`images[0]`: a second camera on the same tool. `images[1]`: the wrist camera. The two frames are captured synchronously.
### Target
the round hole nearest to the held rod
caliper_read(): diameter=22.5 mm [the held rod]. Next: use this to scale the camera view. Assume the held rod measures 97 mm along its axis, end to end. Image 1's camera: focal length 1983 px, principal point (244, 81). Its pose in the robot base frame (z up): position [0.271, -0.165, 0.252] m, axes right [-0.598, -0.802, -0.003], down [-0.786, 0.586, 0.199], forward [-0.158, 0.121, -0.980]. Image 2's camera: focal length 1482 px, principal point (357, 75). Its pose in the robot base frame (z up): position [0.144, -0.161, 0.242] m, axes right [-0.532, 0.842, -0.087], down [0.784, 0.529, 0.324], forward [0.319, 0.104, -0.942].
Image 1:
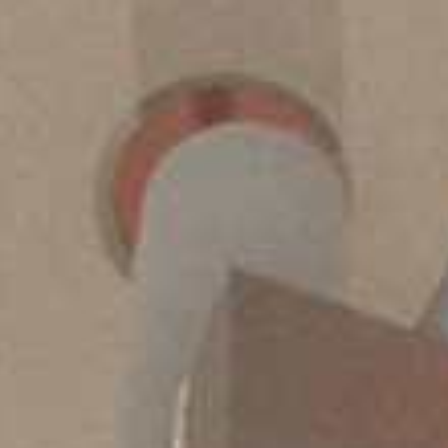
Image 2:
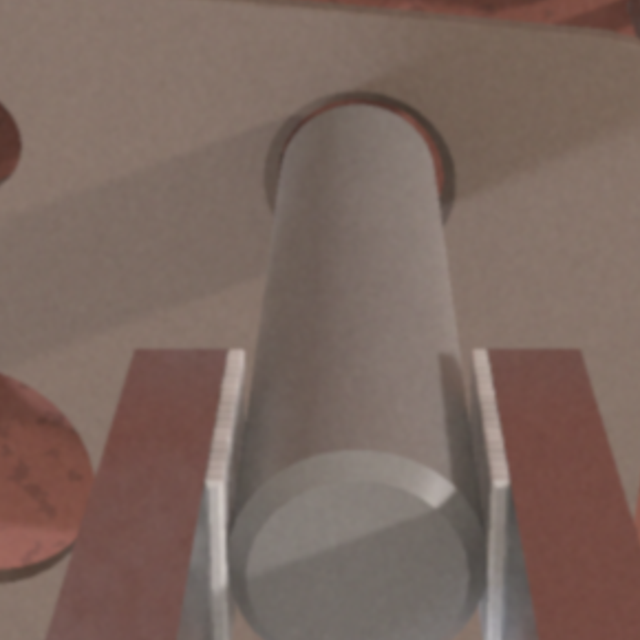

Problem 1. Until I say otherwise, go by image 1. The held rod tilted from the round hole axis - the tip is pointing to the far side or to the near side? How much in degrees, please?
near side, 5°
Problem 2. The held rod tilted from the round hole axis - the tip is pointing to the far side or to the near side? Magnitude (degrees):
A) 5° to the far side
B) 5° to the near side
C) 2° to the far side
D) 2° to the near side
B
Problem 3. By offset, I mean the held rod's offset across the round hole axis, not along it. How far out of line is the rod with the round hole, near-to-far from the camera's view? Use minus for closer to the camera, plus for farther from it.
+1 mm
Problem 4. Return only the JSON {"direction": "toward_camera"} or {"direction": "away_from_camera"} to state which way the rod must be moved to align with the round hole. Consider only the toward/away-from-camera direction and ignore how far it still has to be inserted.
{"direction": "toward_camera"}
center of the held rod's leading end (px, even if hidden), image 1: (244, 213)
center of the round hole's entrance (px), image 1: (223, 199)
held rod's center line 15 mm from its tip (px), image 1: (244, 265)
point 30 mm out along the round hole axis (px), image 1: (218, 279)
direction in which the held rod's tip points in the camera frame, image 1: [0.00, -0.29, 0.96]
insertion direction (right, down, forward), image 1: [0.00, -0.20, 0.98]
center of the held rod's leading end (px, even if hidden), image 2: (357, 173)
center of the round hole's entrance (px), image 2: (359, 182)
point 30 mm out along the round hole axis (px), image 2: (339, 272)
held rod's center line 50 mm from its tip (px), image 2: (357, 327)
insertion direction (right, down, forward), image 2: [0.09, -0.32, 0.94]
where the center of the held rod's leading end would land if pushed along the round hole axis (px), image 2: (359, 166)
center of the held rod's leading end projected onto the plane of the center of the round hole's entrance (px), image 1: (244, 206)
